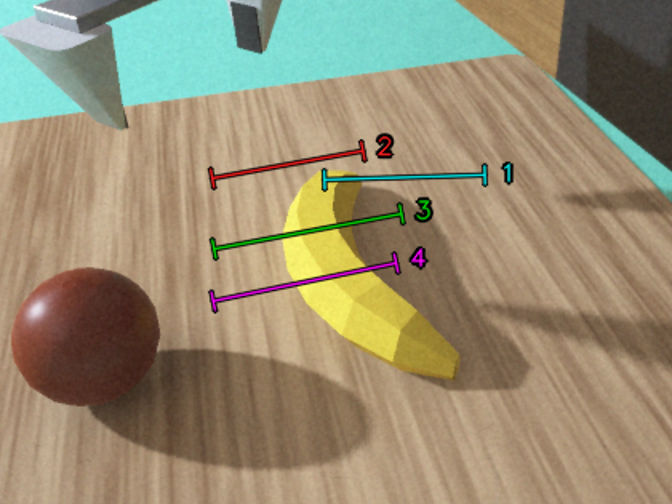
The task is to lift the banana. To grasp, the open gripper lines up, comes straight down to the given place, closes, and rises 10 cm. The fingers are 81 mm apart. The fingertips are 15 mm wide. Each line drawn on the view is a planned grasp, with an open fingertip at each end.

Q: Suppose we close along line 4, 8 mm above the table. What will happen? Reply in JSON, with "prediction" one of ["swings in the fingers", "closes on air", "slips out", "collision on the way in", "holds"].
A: {"prediction": "holds"}
